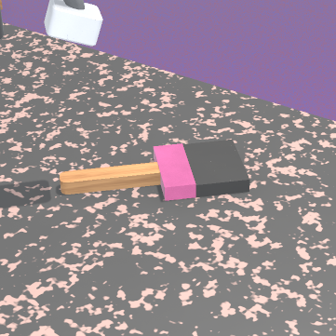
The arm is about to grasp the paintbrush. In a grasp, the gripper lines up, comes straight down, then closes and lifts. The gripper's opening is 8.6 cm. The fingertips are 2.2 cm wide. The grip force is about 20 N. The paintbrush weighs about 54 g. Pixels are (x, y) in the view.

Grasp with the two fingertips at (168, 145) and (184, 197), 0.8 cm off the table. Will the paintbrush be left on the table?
No.
